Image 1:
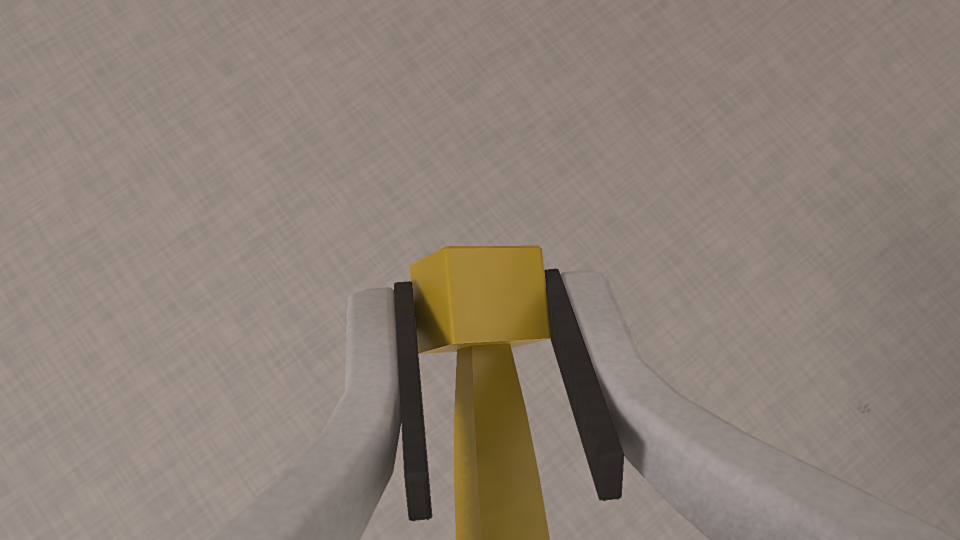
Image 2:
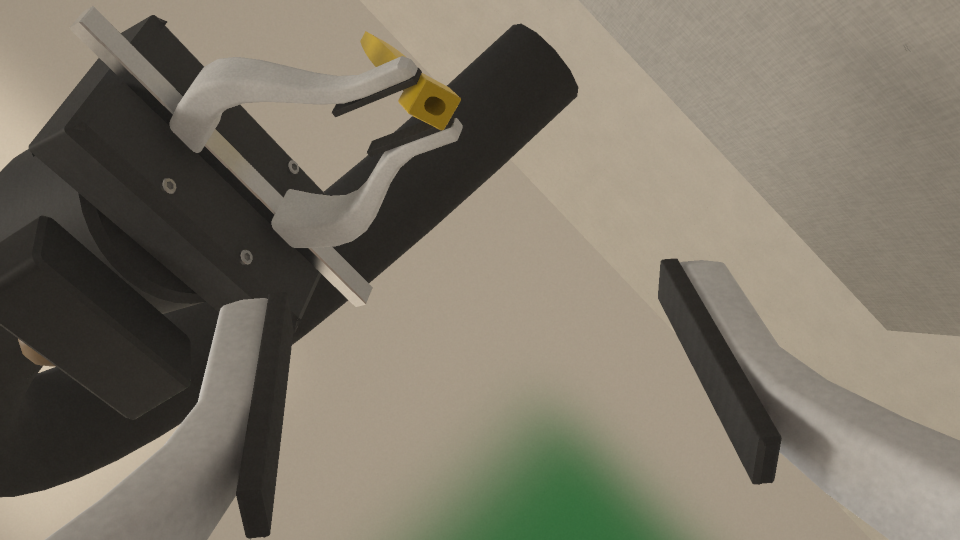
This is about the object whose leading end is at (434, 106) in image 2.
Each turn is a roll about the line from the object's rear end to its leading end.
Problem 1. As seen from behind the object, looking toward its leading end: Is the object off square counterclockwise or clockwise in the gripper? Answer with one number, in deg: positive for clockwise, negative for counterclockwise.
22
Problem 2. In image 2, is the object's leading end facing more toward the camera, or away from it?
Toward
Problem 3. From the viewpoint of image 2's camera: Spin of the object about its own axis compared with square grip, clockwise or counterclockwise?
Counterclockwise
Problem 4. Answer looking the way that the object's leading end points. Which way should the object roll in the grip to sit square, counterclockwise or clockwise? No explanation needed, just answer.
Counterclockwise
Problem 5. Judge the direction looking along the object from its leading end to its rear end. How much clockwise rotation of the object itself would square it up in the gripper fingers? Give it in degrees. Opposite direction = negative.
22
